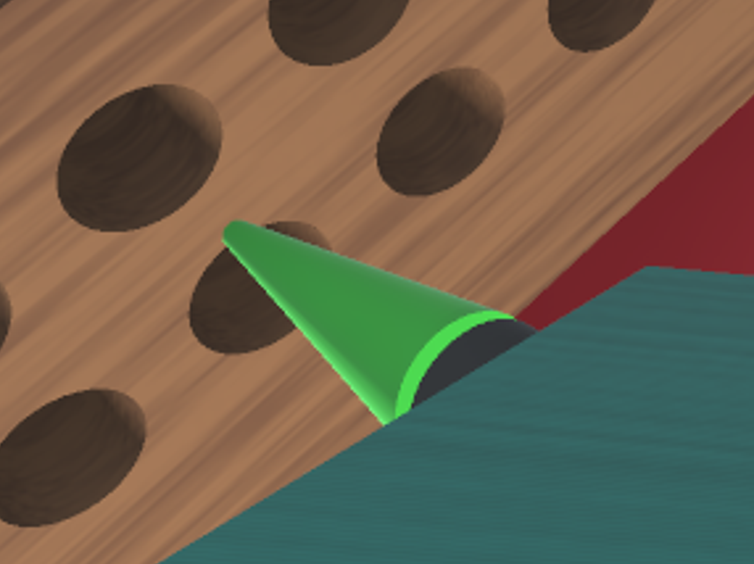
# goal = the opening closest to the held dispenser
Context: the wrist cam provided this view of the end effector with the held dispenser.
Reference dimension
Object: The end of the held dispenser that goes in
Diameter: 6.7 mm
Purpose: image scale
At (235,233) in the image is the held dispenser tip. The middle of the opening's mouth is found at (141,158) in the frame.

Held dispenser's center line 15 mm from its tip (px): (419,356)
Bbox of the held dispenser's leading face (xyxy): [222, 219, 248, 246]
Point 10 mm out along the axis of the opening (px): (241,264)
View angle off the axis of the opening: 41°
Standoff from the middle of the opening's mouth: 7.9 mm
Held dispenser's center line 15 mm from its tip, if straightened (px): (407,413)
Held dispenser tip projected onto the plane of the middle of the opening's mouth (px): (158,152)
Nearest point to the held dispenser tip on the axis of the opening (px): (219,240)
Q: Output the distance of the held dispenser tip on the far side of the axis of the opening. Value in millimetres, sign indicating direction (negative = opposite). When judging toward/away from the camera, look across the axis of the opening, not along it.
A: 0.3
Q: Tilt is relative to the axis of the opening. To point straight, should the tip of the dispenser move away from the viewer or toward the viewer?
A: toward
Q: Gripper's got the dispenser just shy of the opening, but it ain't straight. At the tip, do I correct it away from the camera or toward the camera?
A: Toward
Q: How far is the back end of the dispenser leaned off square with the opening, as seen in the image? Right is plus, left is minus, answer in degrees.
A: 7°
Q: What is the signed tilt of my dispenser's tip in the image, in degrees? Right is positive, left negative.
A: -7°
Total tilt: 10°
